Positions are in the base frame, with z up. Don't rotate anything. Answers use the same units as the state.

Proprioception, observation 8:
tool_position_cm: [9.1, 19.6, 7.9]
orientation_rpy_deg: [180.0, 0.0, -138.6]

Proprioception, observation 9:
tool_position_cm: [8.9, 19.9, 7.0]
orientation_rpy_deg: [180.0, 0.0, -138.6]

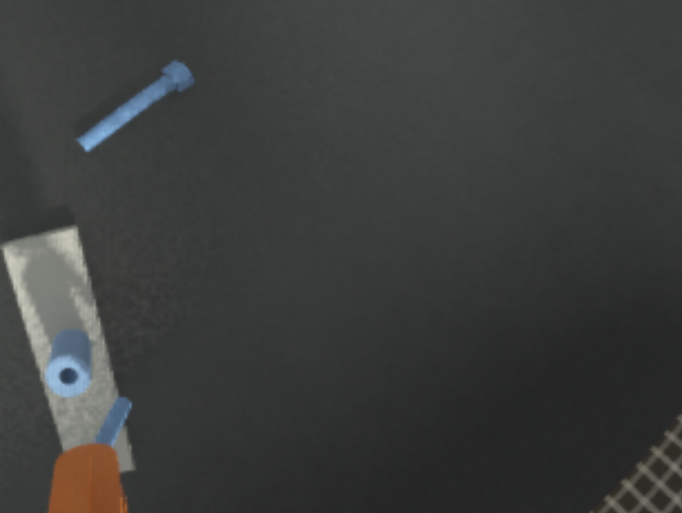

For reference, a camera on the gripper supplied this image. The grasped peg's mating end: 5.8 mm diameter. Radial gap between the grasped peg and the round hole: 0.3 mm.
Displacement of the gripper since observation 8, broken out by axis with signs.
[-0.2, 0.3, -0.9]

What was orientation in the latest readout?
[180.0, 0.0, -138.6]
